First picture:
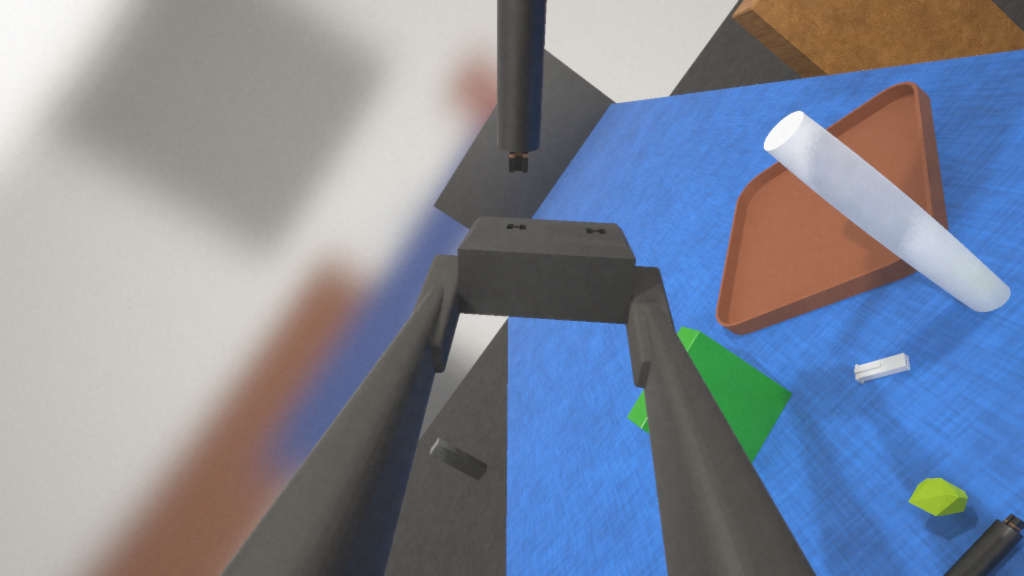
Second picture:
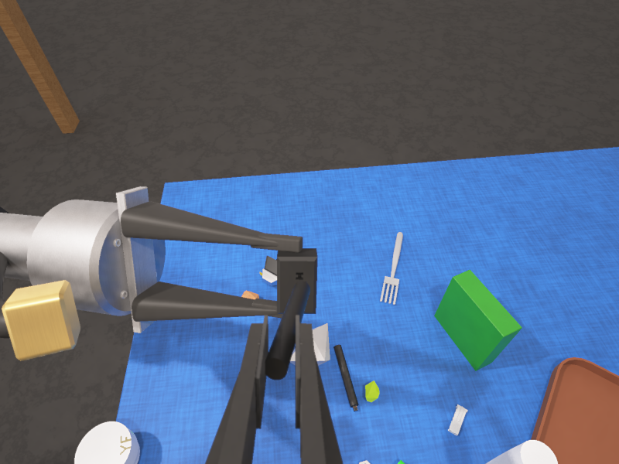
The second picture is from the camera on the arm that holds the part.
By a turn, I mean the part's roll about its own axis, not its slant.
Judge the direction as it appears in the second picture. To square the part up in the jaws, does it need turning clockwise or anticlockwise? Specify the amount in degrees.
clockwise, 7°
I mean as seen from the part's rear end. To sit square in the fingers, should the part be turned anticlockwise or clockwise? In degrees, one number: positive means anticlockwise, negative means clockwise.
-7
